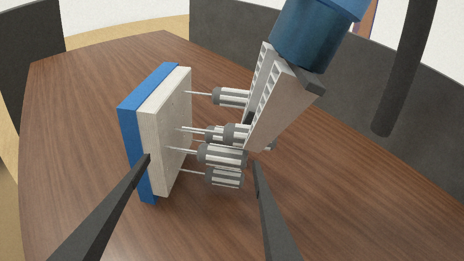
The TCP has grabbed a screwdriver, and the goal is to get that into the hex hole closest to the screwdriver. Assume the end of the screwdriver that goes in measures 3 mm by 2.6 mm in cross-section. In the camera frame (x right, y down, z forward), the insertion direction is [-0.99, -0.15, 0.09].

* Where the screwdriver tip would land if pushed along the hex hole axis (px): [161, 124]
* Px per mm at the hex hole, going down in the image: 1.0
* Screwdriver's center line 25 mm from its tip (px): [207, 131]
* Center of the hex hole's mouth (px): [161, 120]

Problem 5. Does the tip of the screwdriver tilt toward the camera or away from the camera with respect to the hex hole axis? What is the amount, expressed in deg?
Toward, 1°

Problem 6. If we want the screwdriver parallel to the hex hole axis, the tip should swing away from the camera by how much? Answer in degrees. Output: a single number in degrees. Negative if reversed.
1
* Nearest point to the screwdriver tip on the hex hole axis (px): [181, 123]

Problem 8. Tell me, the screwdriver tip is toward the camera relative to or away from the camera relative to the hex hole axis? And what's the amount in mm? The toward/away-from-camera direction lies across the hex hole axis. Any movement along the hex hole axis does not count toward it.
Can't tell exactly from this view: somewhere between 1.0 mm toward and 10.0 mm away. A closer look or another angle would help.
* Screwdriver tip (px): [181, 127]
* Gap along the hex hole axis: 21.0 mm
